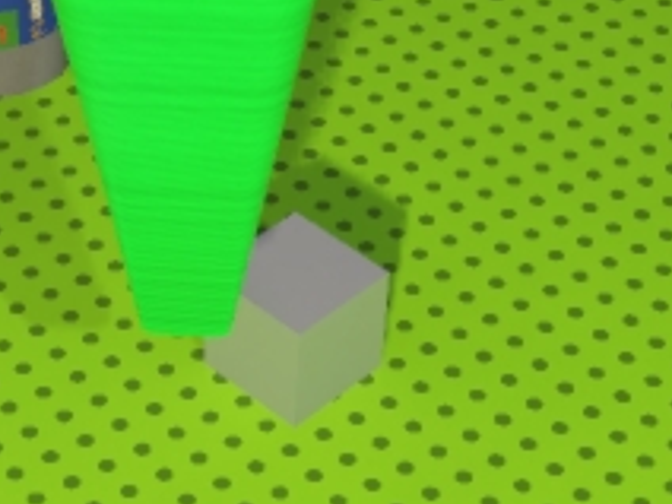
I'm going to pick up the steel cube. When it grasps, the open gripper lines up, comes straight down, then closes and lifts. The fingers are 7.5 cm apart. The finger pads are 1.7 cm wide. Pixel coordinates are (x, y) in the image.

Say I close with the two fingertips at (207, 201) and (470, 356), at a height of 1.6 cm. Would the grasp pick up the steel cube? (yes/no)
yes
